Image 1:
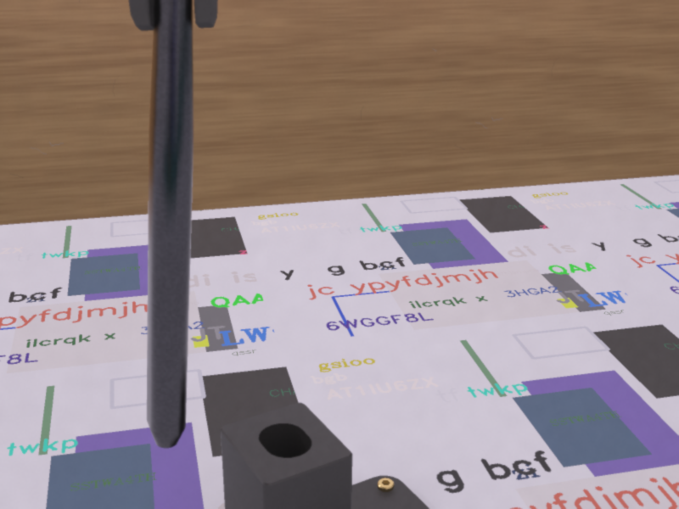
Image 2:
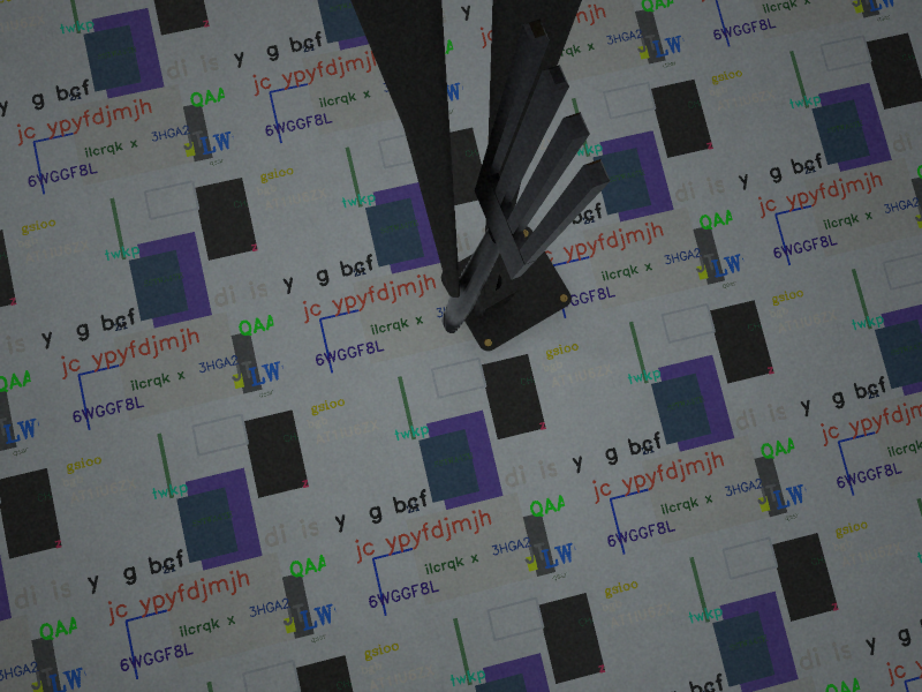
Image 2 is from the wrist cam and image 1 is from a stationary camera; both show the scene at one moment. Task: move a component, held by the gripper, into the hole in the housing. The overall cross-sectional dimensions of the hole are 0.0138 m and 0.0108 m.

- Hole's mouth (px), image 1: x=285, y=440
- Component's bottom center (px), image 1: x=165, y=439
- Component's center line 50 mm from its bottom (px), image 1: x=170, y=193
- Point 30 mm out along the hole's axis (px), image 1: x=282, y=323
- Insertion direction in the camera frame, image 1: [-0.01, 0.91, 0.40]
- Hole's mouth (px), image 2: x=490, y=278
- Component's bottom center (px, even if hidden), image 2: x=449, y=324
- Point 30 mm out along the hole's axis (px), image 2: x=496, y=264
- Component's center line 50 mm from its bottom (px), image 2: x=460, y=304
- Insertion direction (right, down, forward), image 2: [-0.02, 0.05, 1.00]
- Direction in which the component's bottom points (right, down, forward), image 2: [-0.10, 0.09, 0.99]
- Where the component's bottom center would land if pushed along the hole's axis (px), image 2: x=449, y=328
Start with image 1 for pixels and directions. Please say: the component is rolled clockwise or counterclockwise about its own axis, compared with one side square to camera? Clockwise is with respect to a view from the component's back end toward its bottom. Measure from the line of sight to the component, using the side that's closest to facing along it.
Counterclockwise
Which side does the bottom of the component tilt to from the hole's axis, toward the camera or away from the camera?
Toward
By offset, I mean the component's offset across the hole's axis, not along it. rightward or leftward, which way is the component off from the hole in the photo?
leftward
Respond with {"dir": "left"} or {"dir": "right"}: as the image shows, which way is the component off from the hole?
{"dir": "left"}
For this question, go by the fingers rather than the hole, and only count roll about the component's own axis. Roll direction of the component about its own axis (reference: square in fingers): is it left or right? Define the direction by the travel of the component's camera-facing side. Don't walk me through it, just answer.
Right
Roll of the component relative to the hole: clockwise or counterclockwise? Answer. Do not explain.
Clockwise
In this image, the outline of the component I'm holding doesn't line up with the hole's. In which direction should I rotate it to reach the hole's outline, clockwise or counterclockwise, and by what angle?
Counterclockwise, 8.4°.
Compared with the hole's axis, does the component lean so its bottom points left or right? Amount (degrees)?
Left, 4.8 degrees
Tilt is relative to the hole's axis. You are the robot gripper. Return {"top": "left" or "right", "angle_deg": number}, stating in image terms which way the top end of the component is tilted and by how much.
{"top": "right", "angle_deg": 4.8}
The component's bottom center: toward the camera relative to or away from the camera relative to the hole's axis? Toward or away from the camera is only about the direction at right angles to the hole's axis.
Toward
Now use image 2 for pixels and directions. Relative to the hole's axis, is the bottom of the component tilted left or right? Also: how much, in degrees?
Left, 4.5 degrees
